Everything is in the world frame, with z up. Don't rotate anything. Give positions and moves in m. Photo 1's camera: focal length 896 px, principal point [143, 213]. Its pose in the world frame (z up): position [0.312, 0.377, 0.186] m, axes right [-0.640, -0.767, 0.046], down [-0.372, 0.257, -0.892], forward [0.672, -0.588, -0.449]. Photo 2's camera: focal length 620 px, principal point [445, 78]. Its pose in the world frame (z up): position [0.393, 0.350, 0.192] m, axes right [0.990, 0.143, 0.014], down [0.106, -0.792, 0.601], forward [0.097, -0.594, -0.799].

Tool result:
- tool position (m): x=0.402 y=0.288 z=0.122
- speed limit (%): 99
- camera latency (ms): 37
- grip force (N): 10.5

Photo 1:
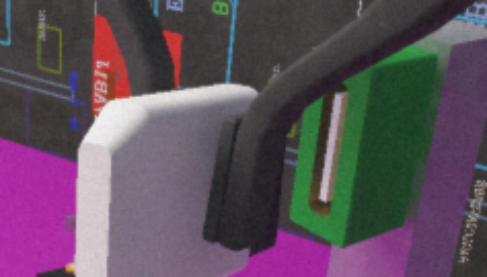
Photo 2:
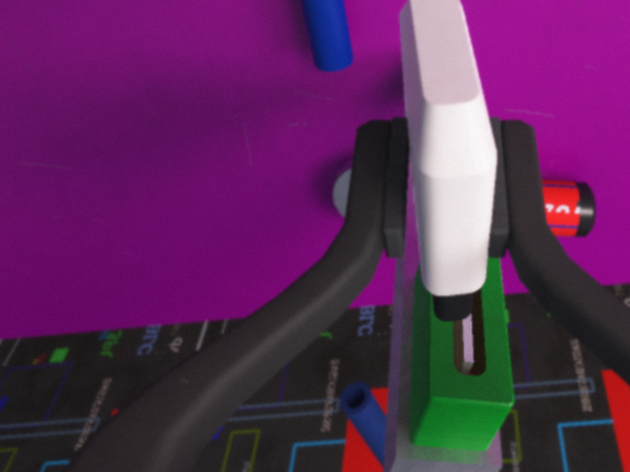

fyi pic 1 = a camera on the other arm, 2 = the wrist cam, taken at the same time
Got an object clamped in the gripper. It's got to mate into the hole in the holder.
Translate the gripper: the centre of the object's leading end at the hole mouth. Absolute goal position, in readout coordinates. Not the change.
x=0.411 y=0.260 z=0.116
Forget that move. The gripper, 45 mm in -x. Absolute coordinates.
x=0.357 y=0.288 z=0.122
